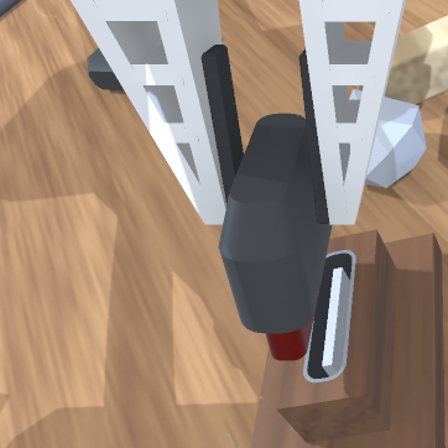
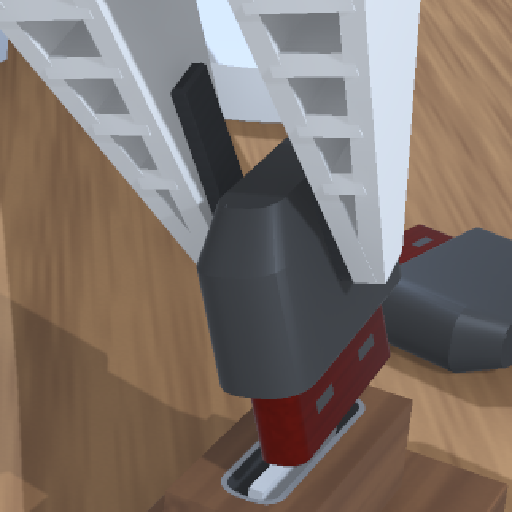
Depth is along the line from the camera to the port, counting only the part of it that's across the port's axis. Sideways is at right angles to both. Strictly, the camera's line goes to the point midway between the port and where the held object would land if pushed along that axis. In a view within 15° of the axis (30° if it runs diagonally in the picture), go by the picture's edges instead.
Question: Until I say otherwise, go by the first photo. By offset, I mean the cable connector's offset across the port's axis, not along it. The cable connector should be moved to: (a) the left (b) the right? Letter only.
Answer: b

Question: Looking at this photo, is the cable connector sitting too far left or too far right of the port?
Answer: It's sitting too far left.

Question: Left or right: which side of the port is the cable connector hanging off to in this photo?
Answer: left

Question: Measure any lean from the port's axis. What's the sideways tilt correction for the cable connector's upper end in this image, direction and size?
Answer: Left, 16°

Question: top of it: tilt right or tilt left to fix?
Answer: left
